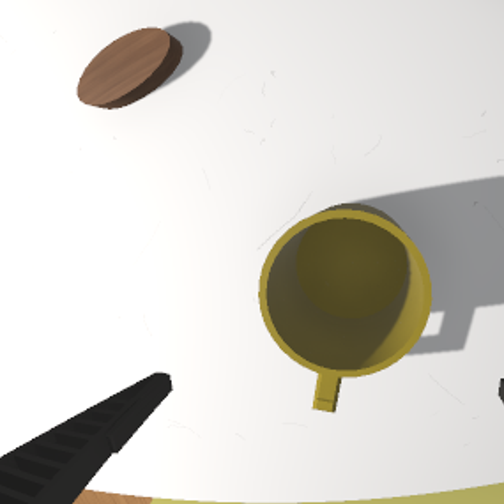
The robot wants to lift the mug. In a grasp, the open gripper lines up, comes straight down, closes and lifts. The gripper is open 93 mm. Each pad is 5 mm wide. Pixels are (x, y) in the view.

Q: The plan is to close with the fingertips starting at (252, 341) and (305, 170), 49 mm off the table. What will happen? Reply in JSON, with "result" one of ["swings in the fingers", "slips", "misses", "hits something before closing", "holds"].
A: {"result": "slips"}
